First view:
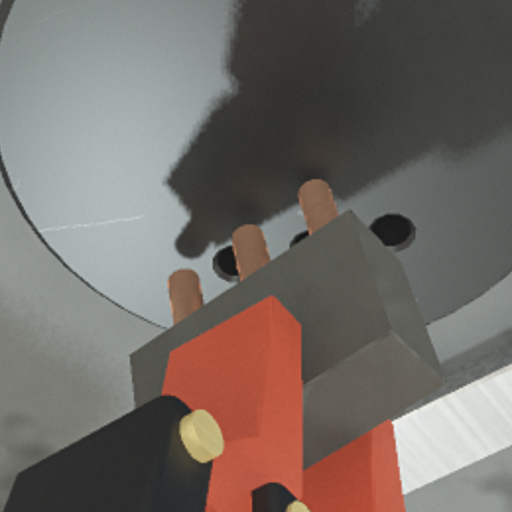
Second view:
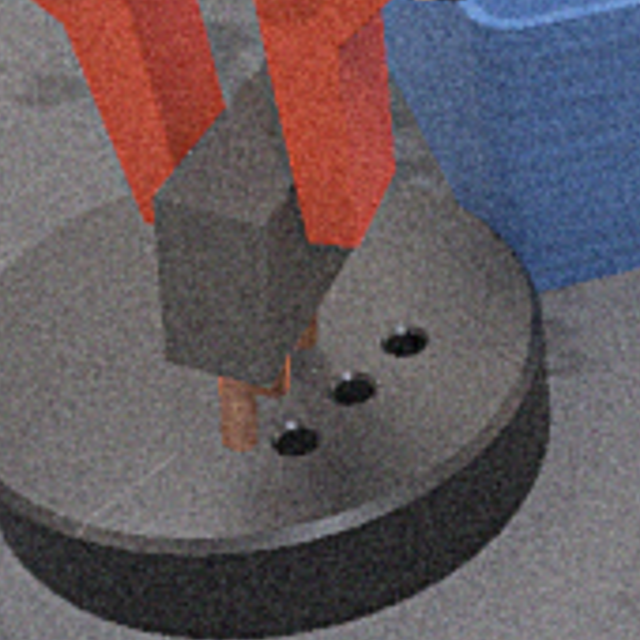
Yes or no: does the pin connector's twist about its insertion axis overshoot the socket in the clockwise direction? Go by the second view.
No
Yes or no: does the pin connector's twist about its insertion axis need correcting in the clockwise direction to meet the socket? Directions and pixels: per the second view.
Yes
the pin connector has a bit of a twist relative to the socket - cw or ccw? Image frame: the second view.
ccw
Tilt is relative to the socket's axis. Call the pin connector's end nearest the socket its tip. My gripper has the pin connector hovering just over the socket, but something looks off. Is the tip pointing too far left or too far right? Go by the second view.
Too far left.
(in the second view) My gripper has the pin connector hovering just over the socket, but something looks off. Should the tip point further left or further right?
Further right.
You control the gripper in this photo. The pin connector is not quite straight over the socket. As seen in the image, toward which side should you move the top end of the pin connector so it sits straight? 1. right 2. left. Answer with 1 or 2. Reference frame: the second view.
2
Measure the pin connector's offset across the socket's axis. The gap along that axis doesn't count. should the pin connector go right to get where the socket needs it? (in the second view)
yes
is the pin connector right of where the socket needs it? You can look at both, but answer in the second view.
no
